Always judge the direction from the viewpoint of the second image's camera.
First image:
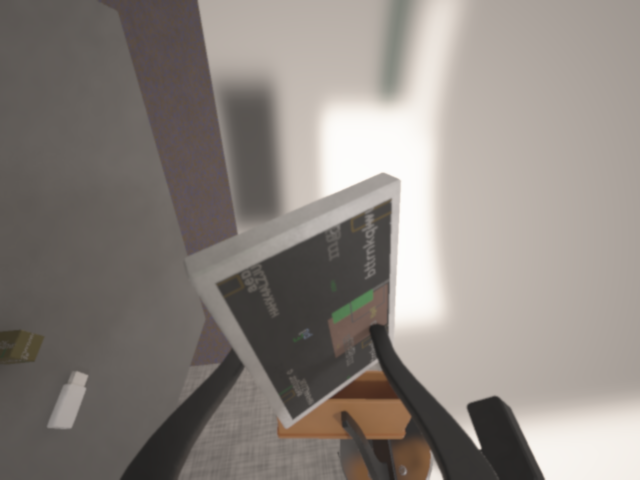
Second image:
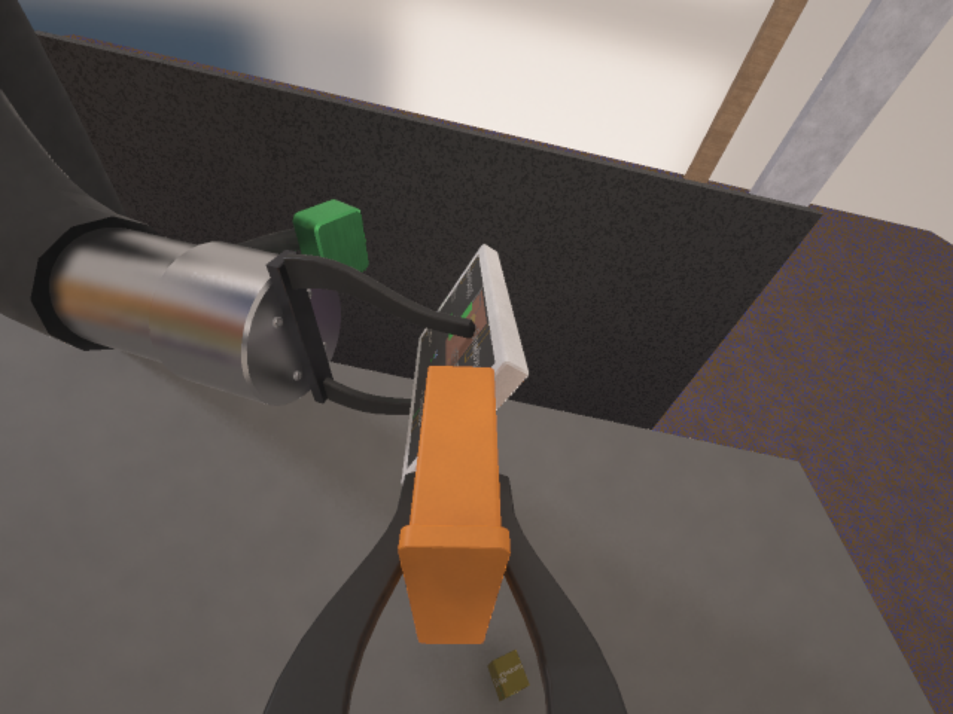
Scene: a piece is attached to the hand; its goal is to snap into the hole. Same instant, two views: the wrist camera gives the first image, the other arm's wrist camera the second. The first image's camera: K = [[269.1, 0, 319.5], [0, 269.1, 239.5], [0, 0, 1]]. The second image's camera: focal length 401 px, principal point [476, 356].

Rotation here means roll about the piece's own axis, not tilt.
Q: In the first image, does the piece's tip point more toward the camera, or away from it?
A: Away
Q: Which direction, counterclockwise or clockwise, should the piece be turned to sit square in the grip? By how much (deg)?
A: 31° counterclockwise
